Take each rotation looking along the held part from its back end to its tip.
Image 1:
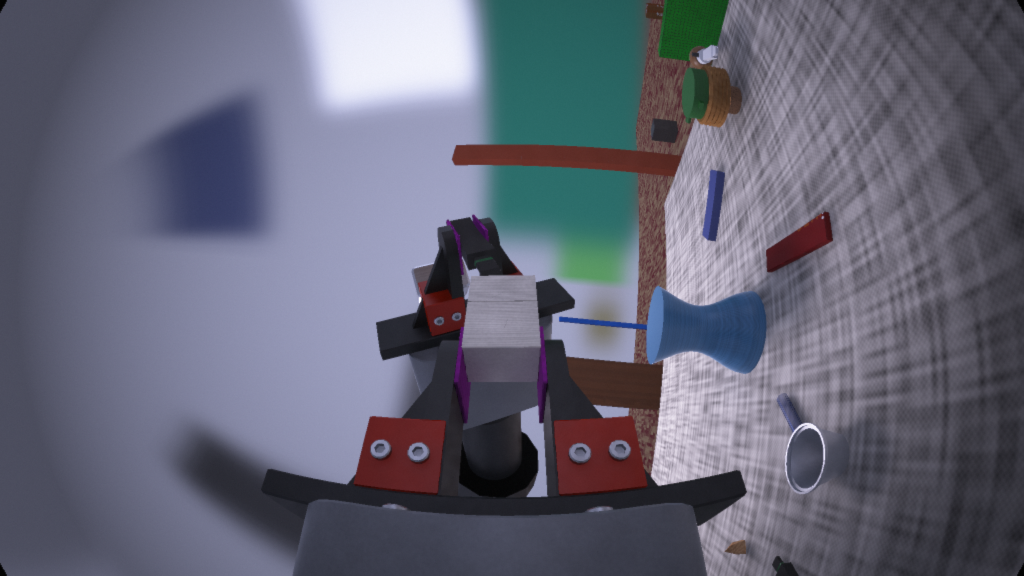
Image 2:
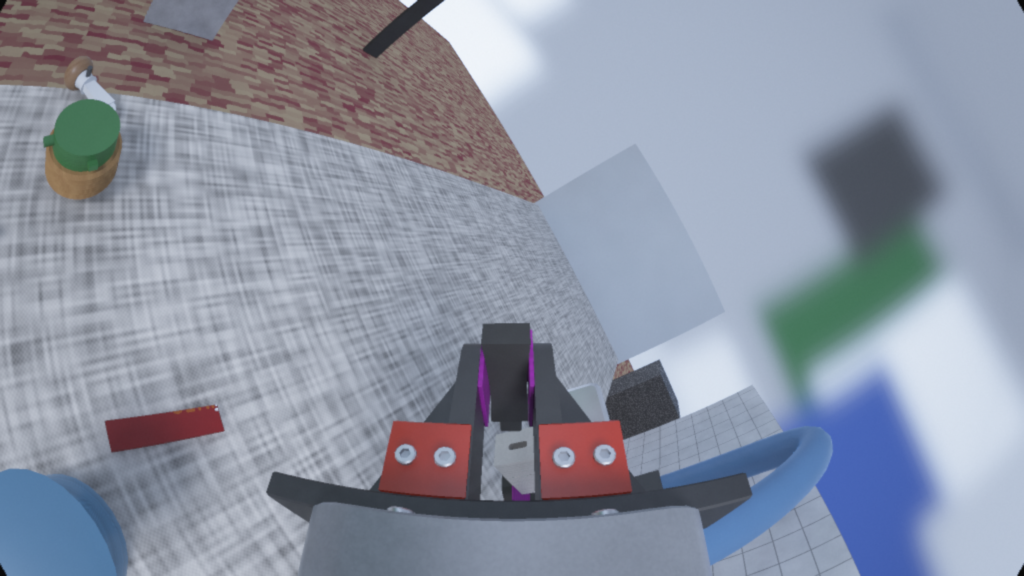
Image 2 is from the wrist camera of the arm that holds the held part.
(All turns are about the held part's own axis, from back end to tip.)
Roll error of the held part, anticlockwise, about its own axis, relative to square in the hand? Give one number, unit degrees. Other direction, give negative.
0
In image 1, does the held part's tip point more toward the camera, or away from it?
Toward
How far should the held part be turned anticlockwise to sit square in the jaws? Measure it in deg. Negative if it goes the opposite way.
0
